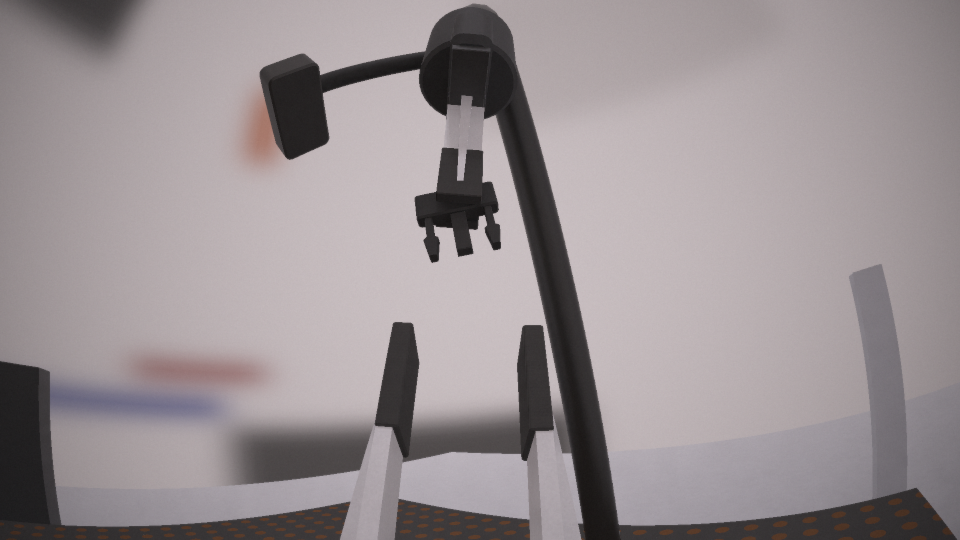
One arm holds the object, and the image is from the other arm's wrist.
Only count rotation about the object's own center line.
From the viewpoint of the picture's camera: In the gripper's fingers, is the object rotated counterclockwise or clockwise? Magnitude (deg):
11° counterclockwise

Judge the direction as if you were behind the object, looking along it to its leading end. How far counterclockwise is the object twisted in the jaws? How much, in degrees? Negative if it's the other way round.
-11

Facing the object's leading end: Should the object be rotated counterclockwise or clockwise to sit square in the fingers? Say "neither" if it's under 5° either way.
Clockwise

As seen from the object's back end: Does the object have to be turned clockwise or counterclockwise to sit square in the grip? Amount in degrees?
11° counterclockwise
